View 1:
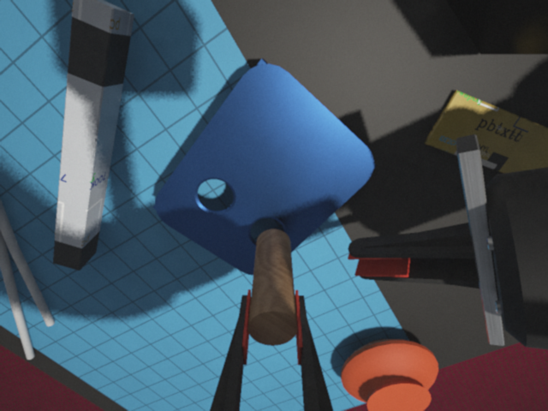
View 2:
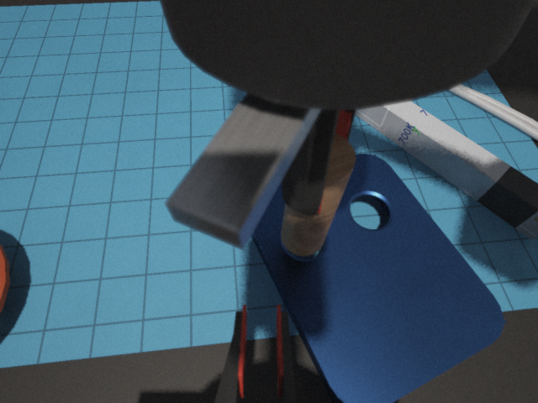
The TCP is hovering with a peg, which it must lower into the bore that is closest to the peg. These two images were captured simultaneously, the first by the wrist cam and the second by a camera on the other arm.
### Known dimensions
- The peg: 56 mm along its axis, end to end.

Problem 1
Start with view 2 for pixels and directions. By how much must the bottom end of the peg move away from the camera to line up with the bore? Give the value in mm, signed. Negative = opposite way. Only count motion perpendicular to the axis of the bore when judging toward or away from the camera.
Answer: 4
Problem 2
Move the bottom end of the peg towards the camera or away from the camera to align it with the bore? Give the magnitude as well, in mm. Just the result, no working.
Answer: Away, 4 mm
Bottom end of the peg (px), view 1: [273, 243]
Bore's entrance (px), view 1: [267, 233]
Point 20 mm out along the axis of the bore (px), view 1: [266, 254]
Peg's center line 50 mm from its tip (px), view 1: [272, 317]
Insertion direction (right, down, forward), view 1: [0.00, -0.46, 0.89]
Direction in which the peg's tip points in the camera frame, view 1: [0.00, -0.46, 0.89]
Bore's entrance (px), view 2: [304, 238]
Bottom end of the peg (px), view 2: [302, 235]
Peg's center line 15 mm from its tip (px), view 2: [307, 219]
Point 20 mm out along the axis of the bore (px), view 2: [310, 217]
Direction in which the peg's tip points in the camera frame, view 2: [-0.03, 0.52, 0.85]
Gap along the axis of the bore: 9 mm
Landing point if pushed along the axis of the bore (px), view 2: [300, 244]
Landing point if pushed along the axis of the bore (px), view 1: [273, 234]
